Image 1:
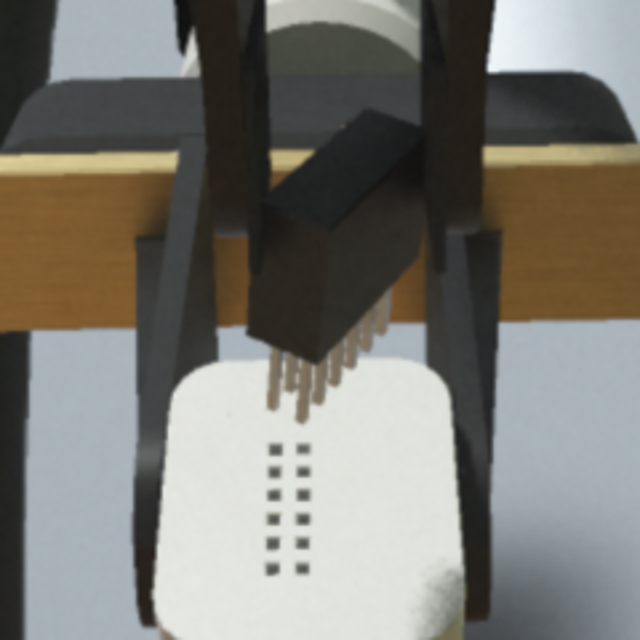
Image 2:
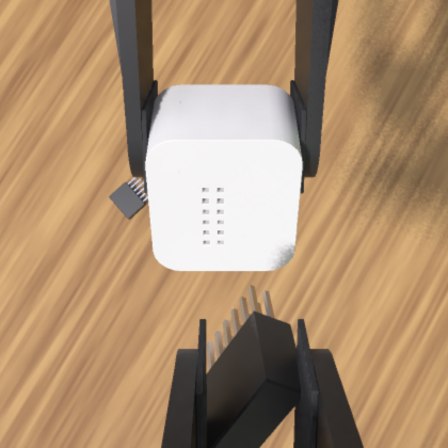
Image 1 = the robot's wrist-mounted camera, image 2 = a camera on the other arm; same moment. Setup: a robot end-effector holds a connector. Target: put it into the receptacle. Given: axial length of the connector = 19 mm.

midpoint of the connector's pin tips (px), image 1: (328, 369)
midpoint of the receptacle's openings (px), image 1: (288, 506)
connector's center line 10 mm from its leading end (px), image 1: (338, 266)
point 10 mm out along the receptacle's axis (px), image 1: (284, 431)
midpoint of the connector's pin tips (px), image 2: (237, 318)
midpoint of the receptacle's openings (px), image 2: (213, 217)
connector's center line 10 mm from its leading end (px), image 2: (245, 370)
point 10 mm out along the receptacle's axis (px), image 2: (212, 261)
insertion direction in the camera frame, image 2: [0.00, -0.60, 0.80]
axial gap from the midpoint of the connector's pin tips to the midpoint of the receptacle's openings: 19.8 mm
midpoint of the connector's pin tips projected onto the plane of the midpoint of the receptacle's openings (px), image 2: (235, 226)
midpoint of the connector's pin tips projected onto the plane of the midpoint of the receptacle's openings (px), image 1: (333, 525)

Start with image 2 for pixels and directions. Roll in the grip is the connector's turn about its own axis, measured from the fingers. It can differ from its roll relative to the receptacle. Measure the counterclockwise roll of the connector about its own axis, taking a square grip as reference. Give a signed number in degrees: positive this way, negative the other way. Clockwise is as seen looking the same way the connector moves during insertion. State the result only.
-30

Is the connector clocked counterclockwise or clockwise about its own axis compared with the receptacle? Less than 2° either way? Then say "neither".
clockwise

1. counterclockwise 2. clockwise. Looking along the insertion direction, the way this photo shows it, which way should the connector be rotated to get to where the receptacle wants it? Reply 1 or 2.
1

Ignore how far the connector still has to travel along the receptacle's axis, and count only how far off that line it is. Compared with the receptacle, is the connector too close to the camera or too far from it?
Too far

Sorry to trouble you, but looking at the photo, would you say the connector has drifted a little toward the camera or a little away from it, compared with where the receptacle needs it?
away

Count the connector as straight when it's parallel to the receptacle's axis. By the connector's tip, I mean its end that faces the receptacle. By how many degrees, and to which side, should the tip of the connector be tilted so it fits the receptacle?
5° to the right

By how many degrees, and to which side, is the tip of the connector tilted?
5° to the left

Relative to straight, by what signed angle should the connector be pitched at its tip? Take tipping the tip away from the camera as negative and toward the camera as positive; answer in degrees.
+8°

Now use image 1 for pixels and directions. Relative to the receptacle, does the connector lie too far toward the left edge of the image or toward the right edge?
It lies too far toward the right edge.

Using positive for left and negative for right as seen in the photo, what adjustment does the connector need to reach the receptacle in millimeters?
+3.7 mm

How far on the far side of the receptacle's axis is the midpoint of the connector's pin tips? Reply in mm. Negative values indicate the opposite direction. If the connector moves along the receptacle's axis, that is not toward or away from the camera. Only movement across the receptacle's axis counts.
-2.2

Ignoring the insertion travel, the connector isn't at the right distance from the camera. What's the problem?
It's too close to the camera.
